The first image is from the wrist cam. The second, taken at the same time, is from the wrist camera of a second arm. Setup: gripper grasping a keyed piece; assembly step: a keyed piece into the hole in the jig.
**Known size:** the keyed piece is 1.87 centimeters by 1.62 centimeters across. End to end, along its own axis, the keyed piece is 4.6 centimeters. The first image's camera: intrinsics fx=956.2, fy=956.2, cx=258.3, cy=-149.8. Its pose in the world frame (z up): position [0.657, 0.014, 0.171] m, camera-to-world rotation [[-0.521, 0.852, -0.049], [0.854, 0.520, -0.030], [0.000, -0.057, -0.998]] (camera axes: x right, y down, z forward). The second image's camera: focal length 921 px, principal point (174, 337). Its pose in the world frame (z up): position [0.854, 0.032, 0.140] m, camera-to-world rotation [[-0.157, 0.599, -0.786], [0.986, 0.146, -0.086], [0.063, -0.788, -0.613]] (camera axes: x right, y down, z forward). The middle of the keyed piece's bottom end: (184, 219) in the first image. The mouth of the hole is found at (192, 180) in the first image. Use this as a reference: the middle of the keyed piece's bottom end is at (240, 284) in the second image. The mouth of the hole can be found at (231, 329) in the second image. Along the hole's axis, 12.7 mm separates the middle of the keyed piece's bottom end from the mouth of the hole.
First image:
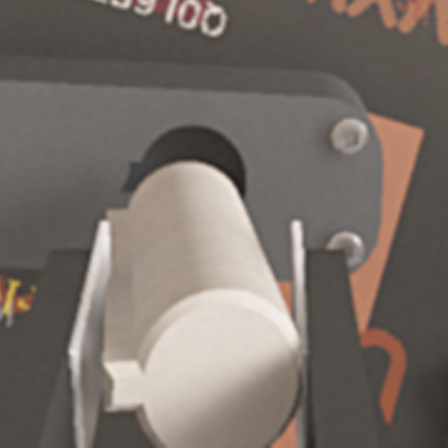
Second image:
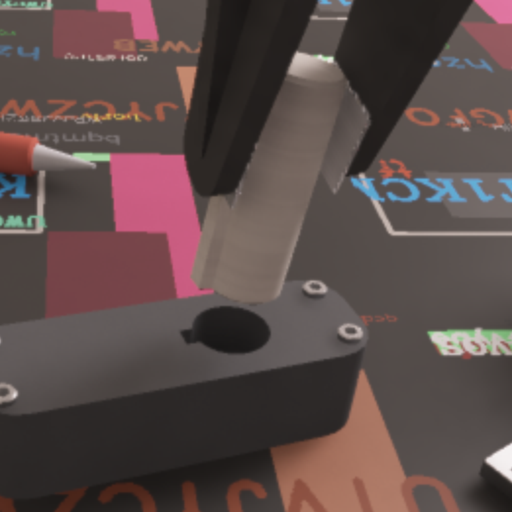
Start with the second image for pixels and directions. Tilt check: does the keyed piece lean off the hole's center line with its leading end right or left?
left
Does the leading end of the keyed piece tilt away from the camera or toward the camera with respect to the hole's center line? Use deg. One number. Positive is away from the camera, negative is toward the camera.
-4
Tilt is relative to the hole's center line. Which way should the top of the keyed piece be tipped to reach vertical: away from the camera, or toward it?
toward
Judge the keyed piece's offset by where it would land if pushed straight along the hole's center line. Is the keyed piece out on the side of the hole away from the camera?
No
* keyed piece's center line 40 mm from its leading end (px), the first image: (214, 355)
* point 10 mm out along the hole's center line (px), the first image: (187, 200)
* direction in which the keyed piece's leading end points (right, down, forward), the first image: [-0.15, 0.05, 0.99]
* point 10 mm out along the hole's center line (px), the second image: (236, 290)
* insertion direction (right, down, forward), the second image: [-0.06, 0.79, 0.61]
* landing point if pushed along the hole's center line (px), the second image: (234, 334)
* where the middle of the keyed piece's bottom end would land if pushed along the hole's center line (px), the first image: (190, 192)
